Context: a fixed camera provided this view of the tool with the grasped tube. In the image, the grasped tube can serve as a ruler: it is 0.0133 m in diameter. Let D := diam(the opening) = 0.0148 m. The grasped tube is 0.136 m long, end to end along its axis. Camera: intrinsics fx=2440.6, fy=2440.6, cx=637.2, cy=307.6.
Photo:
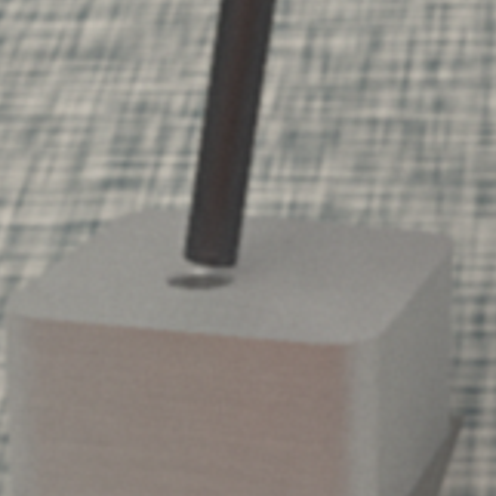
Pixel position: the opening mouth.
(199, 279)
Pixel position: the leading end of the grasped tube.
(210, 259)
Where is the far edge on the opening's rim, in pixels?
(199, 270)
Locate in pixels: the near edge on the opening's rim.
(199, 288)
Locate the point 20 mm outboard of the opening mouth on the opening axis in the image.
(198, 200)
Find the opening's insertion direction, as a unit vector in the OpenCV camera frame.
[-0.05, 0.95, 0.30]
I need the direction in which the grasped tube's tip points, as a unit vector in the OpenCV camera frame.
[-0.19, 0.94, 0.27]
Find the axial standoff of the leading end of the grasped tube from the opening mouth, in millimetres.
5 mm
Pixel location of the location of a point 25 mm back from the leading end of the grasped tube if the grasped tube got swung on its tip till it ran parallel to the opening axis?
(209, 160)
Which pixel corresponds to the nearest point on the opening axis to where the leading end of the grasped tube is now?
(198, 260)
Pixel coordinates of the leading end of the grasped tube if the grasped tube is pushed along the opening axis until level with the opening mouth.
(210, 278)
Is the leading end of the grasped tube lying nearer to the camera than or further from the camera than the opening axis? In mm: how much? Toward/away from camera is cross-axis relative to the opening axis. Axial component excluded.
Hard to tell from this view: probably between 9 mm nearer and 2 mm further. A closer look or another angle would help.
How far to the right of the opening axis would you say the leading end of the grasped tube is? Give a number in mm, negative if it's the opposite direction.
+3
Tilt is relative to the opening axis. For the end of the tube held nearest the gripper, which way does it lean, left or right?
right
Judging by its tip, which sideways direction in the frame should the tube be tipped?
Right
